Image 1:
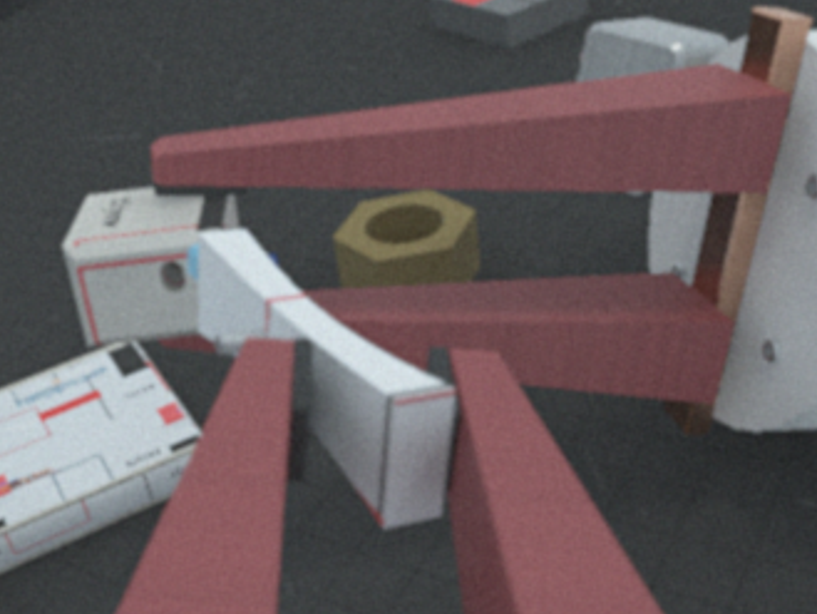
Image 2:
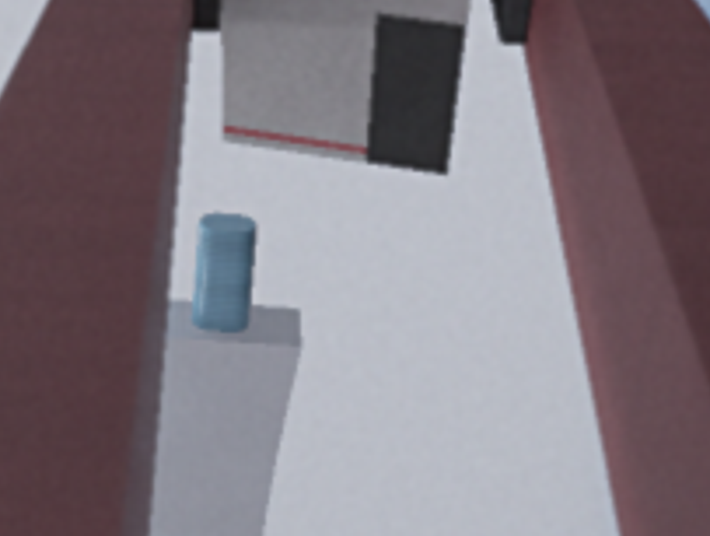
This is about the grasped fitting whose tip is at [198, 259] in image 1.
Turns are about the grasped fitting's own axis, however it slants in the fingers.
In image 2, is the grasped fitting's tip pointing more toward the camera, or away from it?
Toward
